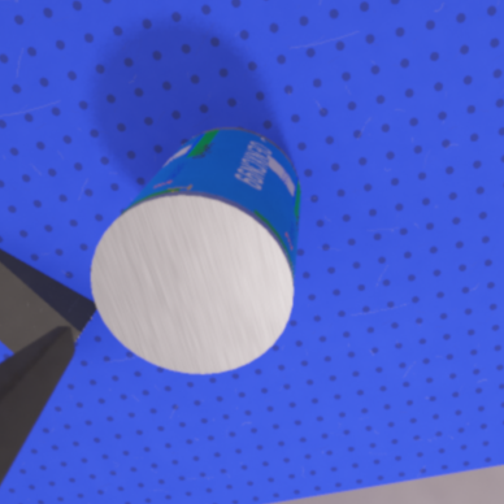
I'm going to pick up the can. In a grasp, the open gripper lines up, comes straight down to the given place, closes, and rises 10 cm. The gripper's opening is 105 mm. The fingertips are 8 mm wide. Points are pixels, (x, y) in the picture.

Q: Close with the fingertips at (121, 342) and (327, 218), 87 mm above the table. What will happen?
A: It's held firmly, and lifts cleanly.
